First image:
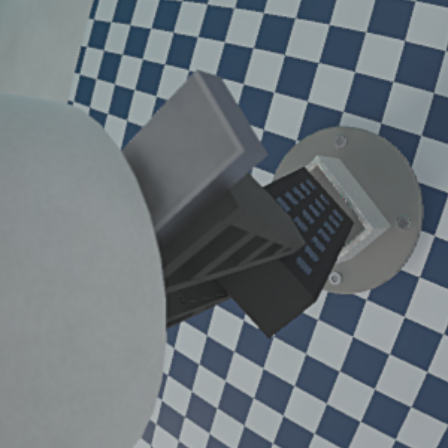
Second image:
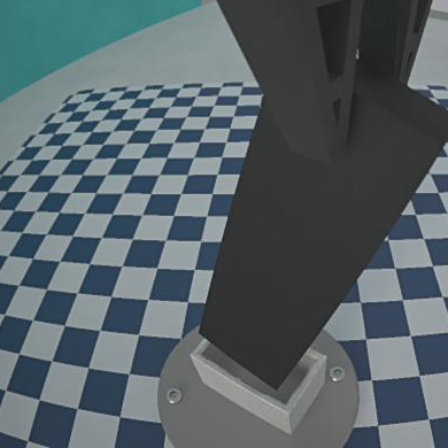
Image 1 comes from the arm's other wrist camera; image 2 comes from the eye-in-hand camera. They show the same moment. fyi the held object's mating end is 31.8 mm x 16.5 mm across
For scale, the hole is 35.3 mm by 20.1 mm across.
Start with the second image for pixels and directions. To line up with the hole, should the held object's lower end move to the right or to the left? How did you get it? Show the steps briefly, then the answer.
Leading end at (250, 346), hole at (257, 356)
Gap along the axis ≈ 5.6 mm
Pushed straight in, it lands at (251, 353)
Its miss has a component of 4.6 px to the left
Scale that way ≈ 2.86 px/mm
Offset = 4.6 / 2.86 = 1.6 mm
So: right

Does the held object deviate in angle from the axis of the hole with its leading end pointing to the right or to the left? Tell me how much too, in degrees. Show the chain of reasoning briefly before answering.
Leading end at (250, 346)
50 mm back along its center line: (293, 256)
If it were straight, that would be at (230, 245)
The difference has a component of 59.5 px to the right
At about 4.06 px/mm, that's 59.5 / 4.06 = 14.7 mm
Its rear end leans asin(14.7 / 50) = 17° that way, so its leading end points to the left
So: left, 17 deg

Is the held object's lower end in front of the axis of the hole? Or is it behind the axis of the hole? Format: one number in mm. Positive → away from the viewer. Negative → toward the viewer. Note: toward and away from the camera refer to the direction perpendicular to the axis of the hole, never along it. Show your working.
The second image: leading end at (250, 346), hole at (257, 356)
The first image: leading end at (315, 207), hole at (323, 210)
Let g be the gap along the axis, d the offset away from the second image's camera, and s the offset to the right in the second image
s ≈ -1.6 mm
In the second image it looks 4.0 mm out along the axis: 0.48 g + 0.88 d + 0.01 s = 4.0
In the first image it looks -1.8 mm across the axis (down is positive): -0.98 d + 0.2 s = -1.8
Solving: g = 5.6 mm, d = 1.5 mm
So: 1.5

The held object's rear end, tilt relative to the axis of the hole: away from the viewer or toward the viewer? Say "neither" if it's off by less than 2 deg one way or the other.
toward

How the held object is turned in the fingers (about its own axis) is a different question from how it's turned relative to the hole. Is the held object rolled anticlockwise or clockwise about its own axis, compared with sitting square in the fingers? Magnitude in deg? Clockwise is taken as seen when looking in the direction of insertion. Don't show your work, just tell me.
anticlockwise, 4 deg

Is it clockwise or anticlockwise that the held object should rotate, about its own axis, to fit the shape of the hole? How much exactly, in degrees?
0 deg
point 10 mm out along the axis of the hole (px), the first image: (313, 211)
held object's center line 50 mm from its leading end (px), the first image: (290, 231)
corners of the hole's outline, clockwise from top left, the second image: (233, 314), (316, 358), (285, 403), (200, 352)
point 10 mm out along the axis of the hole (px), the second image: (254, 342)
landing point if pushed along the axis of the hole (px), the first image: (320, 206)

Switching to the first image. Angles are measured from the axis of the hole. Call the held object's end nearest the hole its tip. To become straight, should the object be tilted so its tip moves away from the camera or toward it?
It should be tilted so its tip moves toward the camera.
